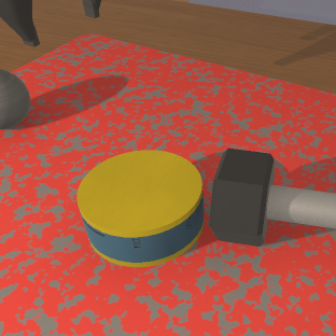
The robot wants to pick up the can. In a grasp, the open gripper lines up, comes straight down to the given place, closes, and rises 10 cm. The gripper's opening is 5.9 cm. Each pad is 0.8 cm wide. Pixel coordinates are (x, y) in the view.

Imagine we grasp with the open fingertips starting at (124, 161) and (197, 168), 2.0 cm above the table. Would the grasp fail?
Yes
